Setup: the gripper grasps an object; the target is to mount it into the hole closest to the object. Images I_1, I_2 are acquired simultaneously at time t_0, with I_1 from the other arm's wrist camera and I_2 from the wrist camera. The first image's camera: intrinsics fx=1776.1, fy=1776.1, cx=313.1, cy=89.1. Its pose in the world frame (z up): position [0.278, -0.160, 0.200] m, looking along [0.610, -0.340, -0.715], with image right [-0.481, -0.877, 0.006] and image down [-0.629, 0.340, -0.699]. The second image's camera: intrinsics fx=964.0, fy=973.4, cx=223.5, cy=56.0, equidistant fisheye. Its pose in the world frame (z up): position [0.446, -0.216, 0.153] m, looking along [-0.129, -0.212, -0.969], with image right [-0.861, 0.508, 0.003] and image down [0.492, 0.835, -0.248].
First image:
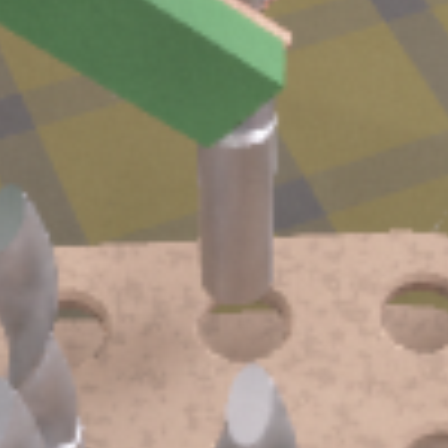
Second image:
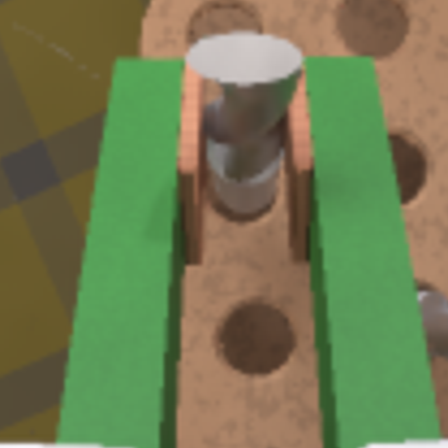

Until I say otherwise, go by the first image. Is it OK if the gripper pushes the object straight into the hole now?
Yes. It's lined up and straight, so push it straight in.
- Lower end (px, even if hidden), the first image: [236, 281]
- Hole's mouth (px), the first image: [242, 320]
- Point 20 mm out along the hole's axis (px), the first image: [239, 239]
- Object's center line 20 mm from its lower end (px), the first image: [236, 193]
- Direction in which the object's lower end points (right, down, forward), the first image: [-0.03, 0.72, 0.70]
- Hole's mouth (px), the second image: [242, 185]
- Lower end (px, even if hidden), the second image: [246, 182]
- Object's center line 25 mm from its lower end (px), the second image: [245, 158]
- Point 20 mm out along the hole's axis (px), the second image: [245, 171]
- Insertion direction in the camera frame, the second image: [0.00, 0.25, 0.97]
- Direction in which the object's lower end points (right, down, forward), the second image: [0.02, 0.27, 0.96]
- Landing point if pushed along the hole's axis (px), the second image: [244, 188]
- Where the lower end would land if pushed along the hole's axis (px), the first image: [238, 322]
